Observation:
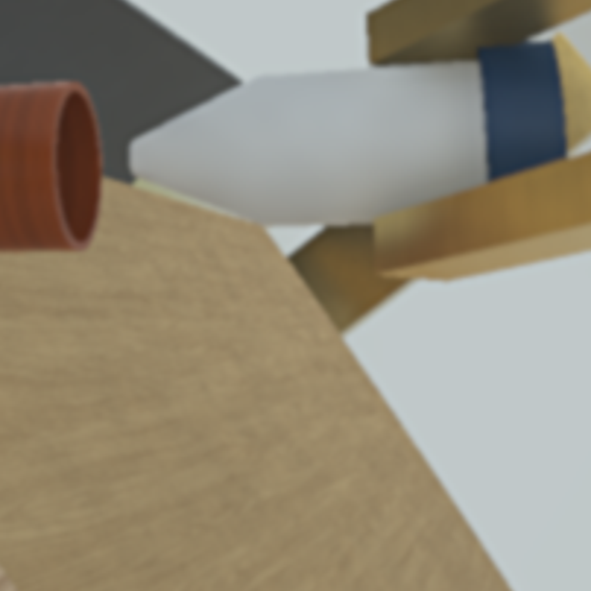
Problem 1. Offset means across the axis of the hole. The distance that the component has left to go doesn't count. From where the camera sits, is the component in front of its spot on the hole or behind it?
in front
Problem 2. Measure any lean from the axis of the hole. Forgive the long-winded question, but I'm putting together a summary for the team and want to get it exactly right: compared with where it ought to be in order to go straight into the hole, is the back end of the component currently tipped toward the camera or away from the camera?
Toward
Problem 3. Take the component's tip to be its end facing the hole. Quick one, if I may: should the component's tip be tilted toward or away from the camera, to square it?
Toward
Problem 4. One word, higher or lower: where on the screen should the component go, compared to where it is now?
lower
